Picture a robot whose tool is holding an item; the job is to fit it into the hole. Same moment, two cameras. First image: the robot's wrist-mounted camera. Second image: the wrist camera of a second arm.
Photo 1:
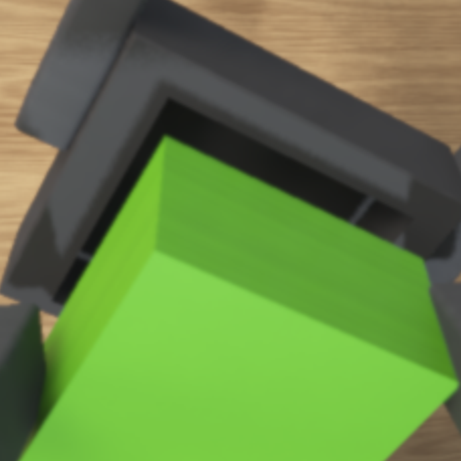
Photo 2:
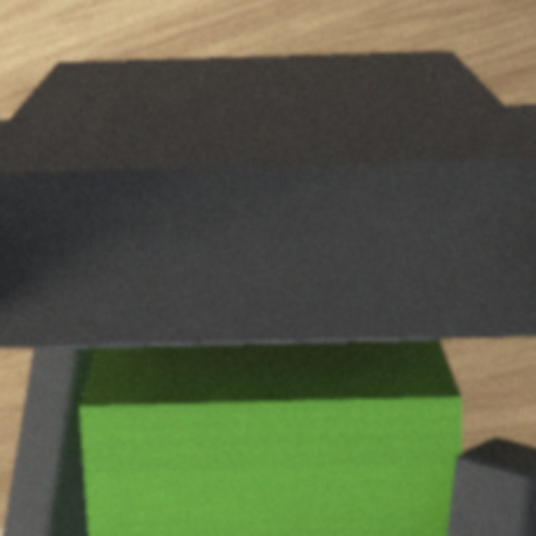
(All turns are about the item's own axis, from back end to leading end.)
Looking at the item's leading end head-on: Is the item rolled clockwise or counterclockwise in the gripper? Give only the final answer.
counterclockwise
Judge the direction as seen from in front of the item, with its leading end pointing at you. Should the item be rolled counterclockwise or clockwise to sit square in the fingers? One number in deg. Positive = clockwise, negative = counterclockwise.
32
